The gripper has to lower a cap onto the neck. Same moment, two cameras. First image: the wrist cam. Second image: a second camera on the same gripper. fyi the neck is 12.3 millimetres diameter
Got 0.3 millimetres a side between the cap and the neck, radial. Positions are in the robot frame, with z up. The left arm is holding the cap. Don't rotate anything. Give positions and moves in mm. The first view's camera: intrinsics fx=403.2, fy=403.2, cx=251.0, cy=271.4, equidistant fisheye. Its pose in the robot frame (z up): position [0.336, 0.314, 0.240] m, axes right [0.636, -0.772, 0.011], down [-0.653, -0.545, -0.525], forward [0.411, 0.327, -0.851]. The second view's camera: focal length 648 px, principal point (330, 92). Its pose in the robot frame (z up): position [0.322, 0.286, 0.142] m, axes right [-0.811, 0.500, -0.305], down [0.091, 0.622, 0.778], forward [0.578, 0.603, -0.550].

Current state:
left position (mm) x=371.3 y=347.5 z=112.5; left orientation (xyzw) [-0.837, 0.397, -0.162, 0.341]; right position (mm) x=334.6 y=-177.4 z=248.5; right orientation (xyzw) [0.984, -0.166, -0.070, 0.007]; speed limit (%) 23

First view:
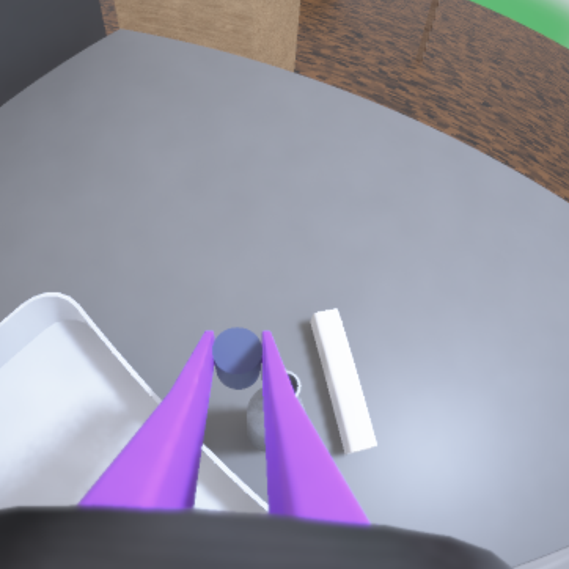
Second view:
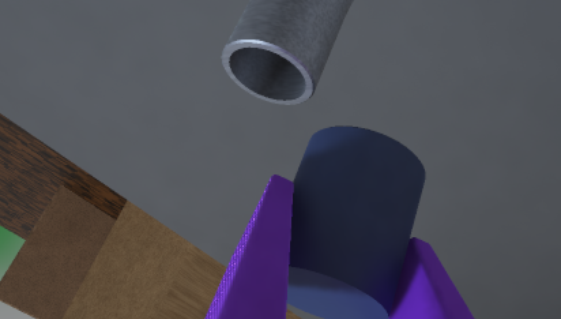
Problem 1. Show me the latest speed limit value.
23%

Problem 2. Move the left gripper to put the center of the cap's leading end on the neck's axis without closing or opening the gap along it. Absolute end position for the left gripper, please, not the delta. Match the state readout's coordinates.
x=377.1 y=331.0 z=112.5

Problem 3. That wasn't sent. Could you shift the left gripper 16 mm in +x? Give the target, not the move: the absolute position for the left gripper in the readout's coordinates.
x=387.3 y=347.5 z=112.5
